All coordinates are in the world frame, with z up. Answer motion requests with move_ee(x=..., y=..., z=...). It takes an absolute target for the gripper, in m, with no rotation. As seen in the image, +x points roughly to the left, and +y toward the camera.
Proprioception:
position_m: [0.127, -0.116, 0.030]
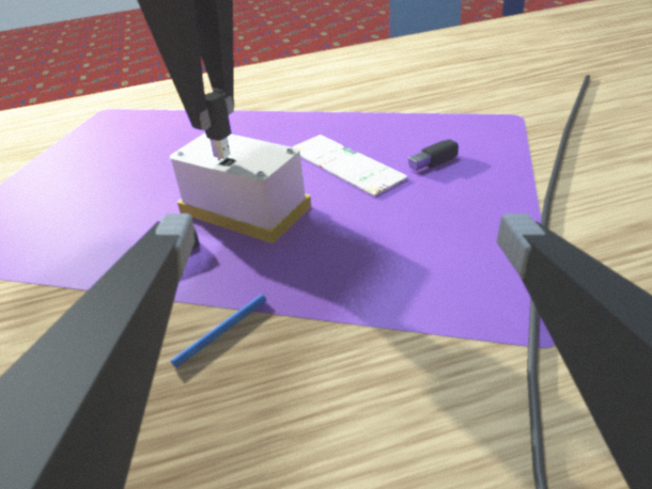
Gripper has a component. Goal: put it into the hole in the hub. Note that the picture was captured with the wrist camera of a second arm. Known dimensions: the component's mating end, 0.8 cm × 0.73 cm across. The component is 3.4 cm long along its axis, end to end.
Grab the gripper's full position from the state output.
[0.127, -0.116, 0.030]
